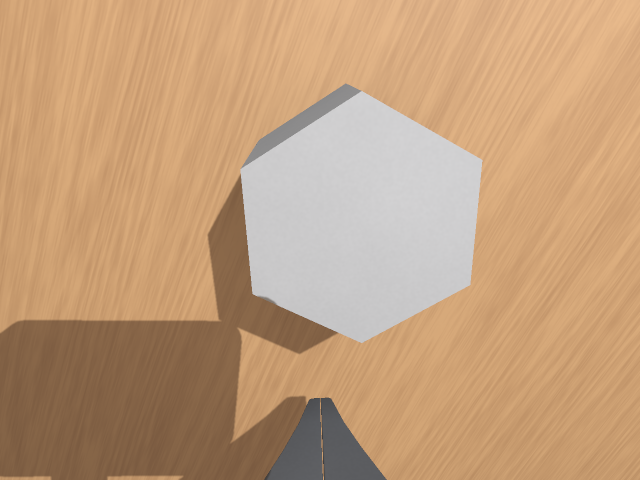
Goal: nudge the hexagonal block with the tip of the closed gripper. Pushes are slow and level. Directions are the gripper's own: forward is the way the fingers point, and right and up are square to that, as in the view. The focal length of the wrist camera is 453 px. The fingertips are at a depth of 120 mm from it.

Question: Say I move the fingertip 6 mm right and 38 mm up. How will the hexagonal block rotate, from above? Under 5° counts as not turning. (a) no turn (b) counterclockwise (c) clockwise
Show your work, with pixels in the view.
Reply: The push goes from (320, 403) to (339, 270).
In the view, it goes mostly up.
The center of mass is at (353, 204).
The push's line passes through the center of mass.
Pushing up, through the center of mass, slides it with almost no turn.
Answer: a
